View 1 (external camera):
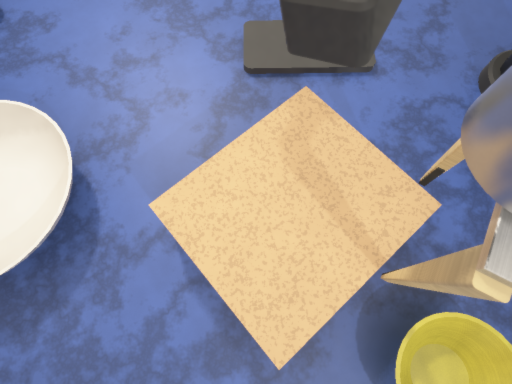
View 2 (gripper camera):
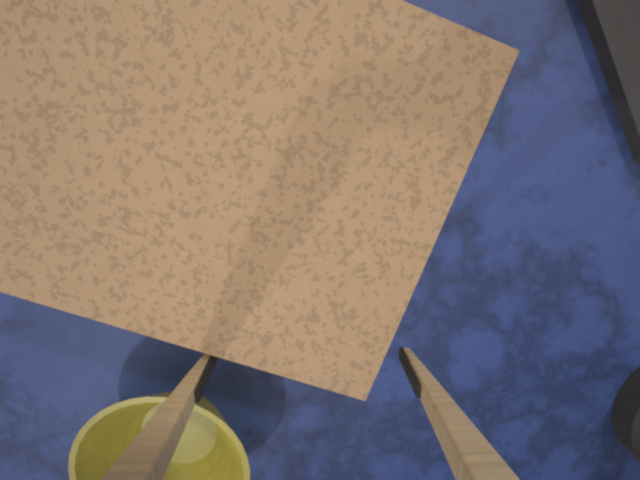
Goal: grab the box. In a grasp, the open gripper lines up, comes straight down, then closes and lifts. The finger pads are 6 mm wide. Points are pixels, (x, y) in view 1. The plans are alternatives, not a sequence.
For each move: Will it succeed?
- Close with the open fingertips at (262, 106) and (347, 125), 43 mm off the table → No
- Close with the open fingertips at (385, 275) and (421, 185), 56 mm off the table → No
